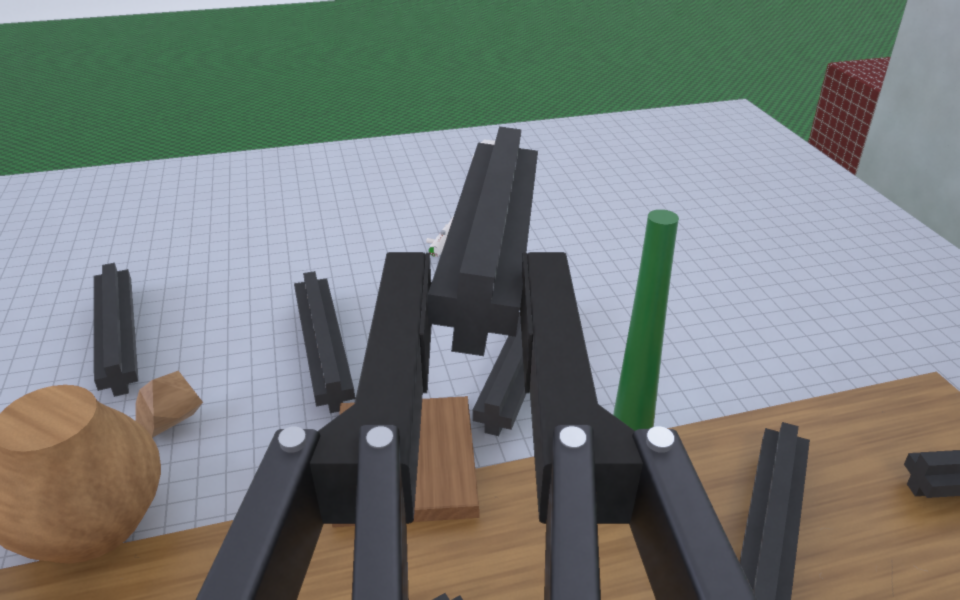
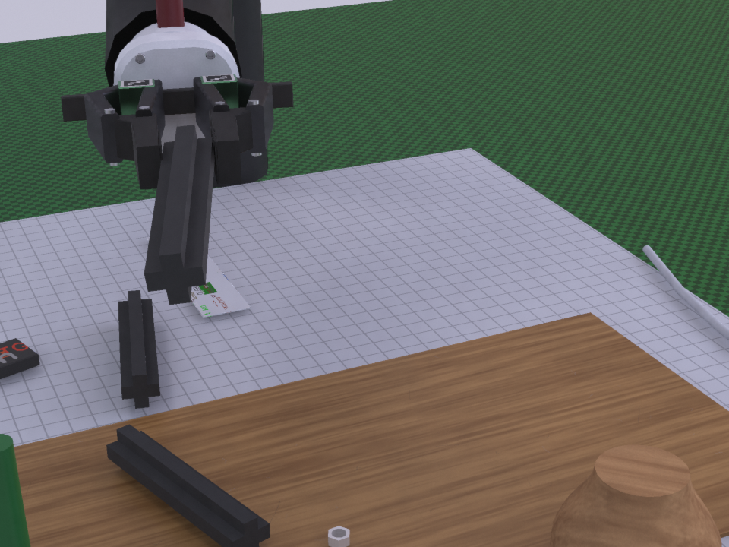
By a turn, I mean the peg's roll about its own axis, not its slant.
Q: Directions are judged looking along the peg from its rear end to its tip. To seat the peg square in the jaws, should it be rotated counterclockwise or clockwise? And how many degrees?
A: counterclockwise, 6.0°
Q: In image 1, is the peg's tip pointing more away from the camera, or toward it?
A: away
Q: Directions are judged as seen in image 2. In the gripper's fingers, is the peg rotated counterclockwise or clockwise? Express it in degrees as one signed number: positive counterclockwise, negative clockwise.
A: 6.0
